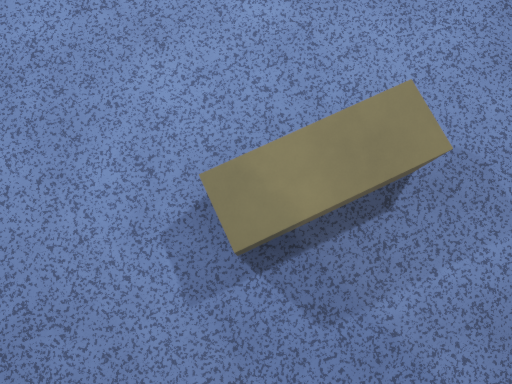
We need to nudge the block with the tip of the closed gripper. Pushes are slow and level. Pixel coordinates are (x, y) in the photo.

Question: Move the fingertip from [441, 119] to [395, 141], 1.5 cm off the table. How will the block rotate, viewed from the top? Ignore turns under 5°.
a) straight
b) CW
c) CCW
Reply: a

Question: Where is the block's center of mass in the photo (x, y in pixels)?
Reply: [319, 173]
